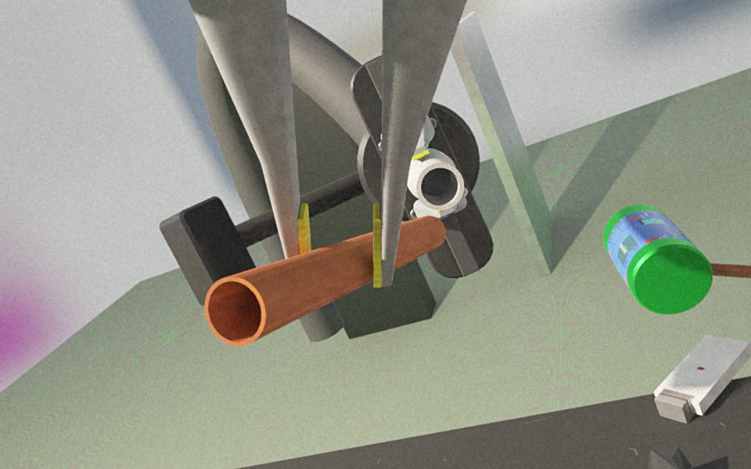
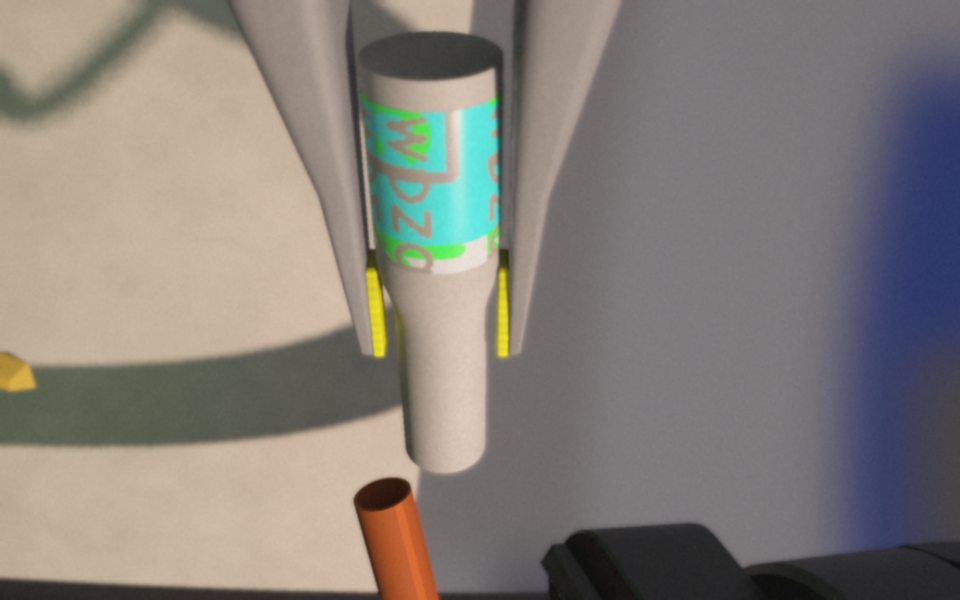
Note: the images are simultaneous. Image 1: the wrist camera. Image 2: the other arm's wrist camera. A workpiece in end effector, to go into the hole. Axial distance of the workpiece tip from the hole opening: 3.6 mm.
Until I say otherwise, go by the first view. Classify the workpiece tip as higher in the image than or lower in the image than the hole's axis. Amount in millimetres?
Lower, 13.9 mm
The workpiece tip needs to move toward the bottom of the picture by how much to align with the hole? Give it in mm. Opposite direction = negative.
-13.9
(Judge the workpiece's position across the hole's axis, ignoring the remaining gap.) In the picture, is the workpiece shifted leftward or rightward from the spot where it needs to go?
It's shifted leftward.
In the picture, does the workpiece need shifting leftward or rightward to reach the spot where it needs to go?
It needs shifting rightward.
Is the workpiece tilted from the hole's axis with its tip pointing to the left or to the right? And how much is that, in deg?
Right, 19 degrees
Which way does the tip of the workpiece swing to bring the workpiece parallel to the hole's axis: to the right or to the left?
Left
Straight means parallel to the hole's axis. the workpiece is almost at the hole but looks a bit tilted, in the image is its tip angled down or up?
its tip is angled down.
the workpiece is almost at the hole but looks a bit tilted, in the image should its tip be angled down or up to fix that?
its tip should be angled up.
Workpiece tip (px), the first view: (429, 232)
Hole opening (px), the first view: (440, 186)
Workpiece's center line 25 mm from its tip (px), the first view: (404, 242)
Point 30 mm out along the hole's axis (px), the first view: (448, 197)
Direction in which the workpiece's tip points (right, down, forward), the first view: [0.35, -0.11, 0.93]
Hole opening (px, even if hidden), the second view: (445, 442)
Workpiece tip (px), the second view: (382, 493)
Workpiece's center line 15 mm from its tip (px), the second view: (400, 561)
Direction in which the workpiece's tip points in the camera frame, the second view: [-0.18, -0.92, -0.34]
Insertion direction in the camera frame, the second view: [0.00, -0.81, -0.59]
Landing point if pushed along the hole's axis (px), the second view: (380, 480)
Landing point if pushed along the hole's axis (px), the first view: (428, 230)
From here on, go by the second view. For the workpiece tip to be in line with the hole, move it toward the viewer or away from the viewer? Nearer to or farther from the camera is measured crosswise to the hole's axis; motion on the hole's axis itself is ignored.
Away
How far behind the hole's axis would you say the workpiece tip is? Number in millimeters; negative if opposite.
-7.7
